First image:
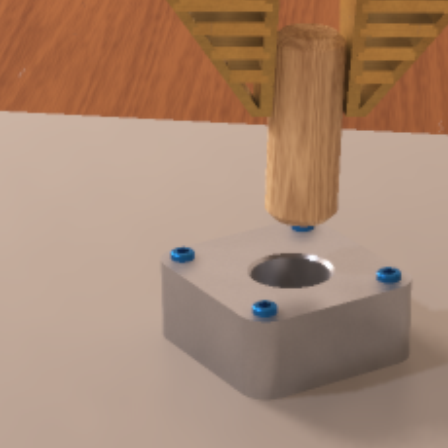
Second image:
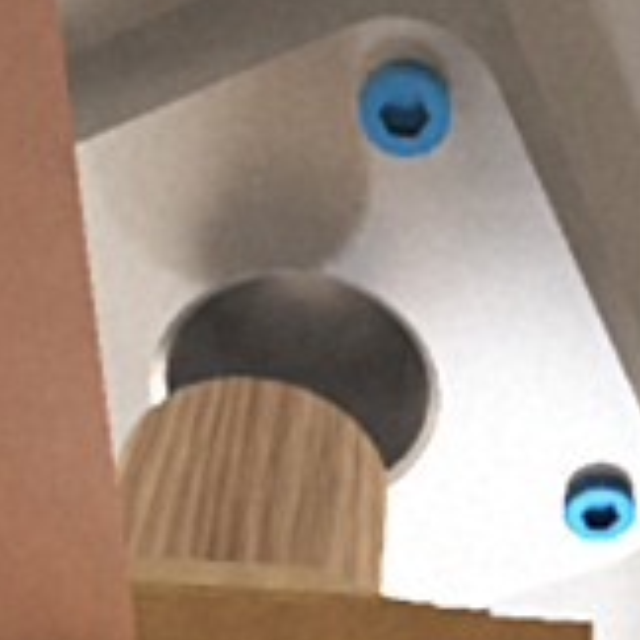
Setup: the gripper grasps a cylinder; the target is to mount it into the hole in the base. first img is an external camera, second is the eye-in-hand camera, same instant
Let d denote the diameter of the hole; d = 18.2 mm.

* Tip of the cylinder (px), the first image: (300, 216)
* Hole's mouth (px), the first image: (290, 270)
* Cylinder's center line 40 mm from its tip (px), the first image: (308, 44)
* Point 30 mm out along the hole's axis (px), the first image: (290, 145)
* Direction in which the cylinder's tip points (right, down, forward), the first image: [-0.03, 0.90, 0.43]
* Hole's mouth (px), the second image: (297, 398)
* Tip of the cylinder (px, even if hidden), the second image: (256, 476)
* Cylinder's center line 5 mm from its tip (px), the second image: (248, 523)
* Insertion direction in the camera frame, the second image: [-0.04, -0.66, 0.75]
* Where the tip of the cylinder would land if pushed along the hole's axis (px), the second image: (274, 366)
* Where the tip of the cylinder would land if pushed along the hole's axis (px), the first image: (300, 267)
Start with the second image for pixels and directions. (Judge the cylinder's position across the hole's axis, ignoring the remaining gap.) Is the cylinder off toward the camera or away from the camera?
toward the camera
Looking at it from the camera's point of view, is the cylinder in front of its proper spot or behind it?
front
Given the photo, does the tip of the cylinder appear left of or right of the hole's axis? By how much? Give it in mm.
Left, 1.8 mm
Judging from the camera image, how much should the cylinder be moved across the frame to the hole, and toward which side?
1.8 mm toward the right
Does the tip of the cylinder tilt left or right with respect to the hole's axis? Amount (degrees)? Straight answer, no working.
Right, 1 degree
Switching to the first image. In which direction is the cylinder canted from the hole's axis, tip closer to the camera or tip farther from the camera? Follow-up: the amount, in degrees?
0 degrees
